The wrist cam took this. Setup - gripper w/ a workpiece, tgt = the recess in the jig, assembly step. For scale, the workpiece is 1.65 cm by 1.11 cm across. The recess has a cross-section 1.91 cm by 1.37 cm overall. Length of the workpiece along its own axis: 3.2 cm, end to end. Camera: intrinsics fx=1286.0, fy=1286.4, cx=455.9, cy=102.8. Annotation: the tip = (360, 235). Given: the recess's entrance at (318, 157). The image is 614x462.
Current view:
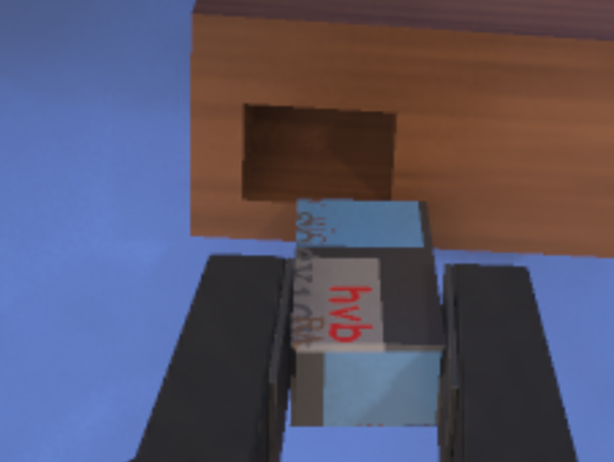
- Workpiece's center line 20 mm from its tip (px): (364, 325)
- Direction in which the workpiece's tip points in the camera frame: [-0.09, -0.43, 0.90]
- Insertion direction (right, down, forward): [-0.05, -0.42, 0.91]
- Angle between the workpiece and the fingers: 3.1 deg
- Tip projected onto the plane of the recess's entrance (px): (360, 233)
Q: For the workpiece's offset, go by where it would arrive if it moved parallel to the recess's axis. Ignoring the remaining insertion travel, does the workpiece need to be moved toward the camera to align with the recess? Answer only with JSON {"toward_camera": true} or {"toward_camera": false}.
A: {"toward_camera": true}
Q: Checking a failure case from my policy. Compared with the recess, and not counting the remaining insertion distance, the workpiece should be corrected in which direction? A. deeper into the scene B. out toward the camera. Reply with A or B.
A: B
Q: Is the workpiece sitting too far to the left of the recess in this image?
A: No
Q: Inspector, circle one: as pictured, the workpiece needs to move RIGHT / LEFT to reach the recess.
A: Left
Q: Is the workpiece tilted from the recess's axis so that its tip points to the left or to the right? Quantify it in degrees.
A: 2.5 deg left
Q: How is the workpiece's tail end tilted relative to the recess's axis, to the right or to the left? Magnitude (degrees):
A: 2.5 deg right
